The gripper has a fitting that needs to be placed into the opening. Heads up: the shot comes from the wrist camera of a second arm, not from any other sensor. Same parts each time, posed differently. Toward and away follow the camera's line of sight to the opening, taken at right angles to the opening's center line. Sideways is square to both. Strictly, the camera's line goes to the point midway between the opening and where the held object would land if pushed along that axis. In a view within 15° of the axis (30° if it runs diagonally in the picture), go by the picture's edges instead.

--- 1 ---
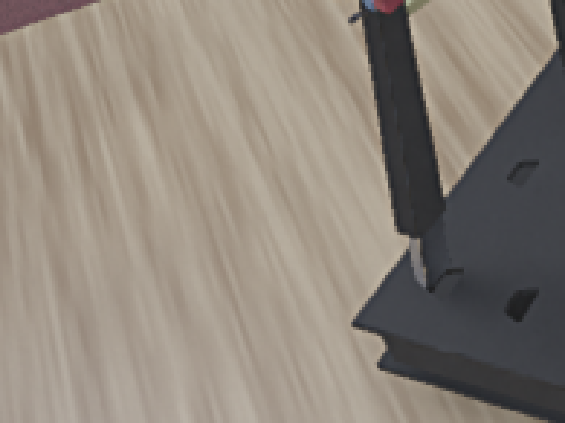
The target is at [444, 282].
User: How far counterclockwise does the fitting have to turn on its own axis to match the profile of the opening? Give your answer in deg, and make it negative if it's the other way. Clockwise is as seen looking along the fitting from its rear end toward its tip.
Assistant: 2

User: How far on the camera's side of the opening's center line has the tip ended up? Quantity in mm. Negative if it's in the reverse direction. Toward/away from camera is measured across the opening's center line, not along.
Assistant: -1.4
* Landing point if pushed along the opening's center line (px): [434, 281]

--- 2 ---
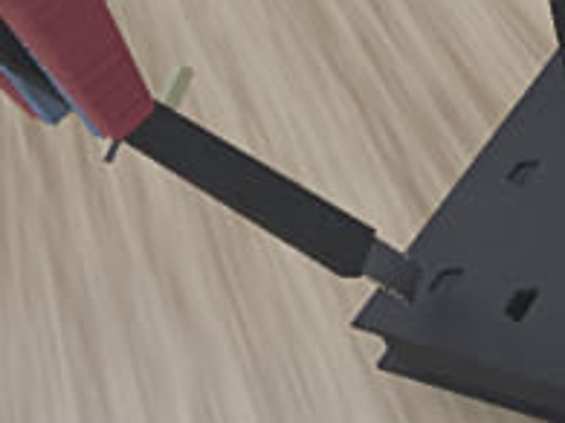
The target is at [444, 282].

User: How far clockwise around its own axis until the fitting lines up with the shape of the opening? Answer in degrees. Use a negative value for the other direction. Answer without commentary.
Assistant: 8

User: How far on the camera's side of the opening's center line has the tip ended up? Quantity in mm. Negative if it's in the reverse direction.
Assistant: 1.6
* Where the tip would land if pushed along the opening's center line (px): [418, 301]

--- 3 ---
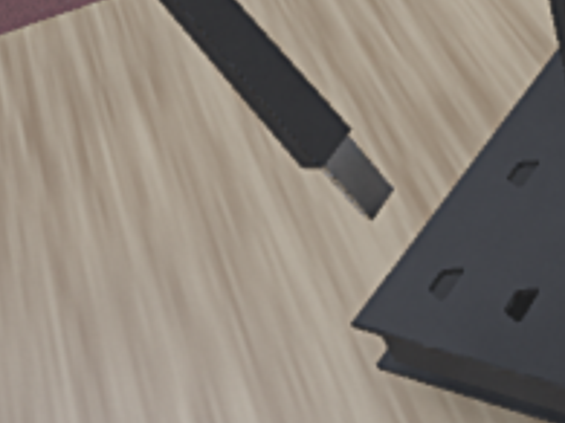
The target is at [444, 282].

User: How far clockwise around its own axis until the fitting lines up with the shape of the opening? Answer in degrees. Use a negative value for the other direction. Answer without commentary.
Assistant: 0
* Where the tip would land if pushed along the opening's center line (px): [418, 288]

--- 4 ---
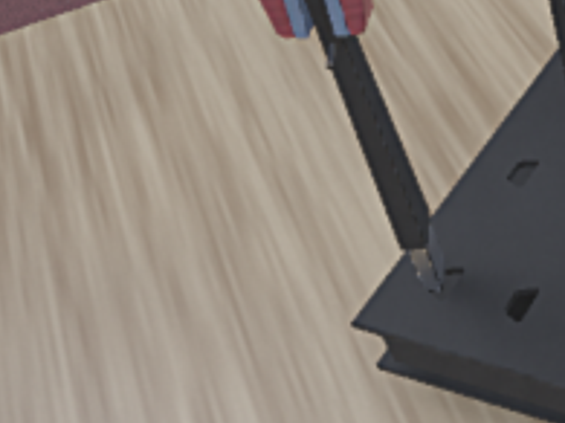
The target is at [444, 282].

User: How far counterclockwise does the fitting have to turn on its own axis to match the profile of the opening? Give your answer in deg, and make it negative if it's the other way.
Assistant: -28

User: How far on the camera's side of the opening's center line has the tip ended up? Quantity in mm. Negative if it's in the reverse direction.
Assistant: -2.0
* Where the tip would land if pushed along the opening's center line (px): [434, 278]

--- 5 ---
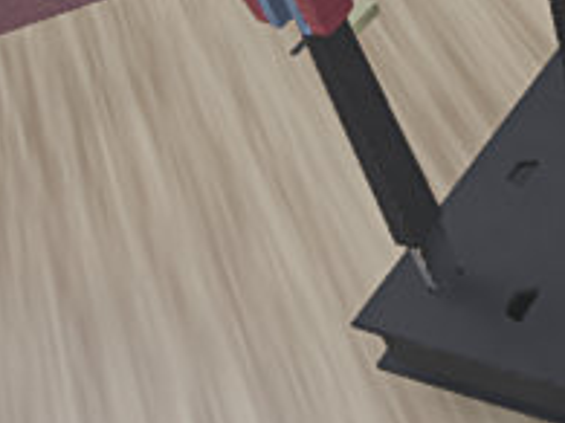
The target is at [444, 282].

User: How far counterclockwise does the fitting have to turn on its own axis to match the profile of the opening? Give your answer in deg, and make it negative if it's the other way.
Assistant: 0

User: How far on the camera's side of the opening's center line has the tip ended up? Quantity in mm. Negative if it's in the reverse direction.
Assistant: 0.0
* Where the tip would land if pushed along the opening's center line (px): [444, 282]

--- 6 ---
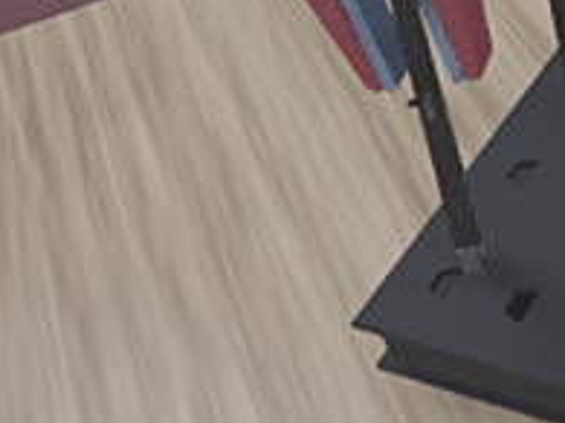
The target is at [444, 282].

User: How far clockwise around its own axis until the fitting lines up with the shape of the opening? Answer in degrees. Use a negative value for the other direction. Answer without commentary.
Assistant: 37

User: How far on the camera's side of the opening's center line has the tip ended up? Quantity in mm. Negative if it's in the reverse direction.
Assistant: -0.4
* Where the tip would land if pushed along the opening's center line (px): [476, 266]

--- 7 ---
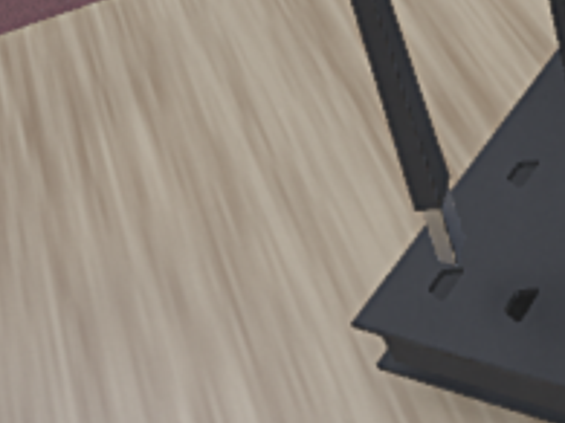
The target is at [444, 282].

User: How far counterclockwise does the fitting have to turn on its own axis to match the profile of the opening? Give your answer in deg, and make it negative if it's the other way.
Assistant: -24

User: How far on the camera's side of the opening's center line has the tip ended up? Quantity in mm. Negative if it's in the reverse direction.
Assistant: 2.7
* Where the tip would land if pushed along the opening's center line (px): [465, 283]

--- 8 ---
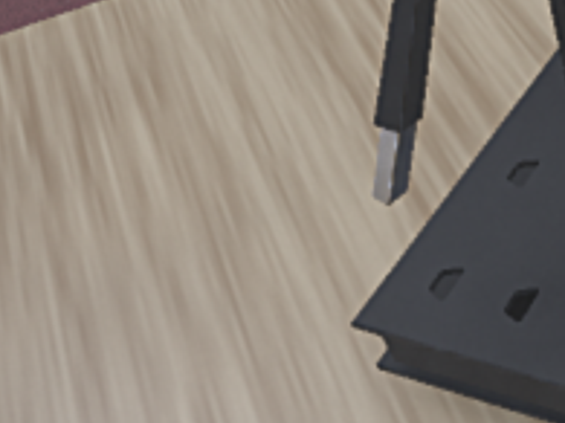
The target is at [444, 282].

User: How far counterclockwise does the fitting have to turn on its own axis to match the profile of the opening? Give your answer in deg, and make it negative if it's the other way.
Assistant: -9

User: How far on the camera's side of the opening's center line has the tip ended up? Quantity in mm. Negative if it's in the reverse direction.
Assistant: -3.5
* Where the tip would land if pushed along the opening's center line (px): [427, 275]
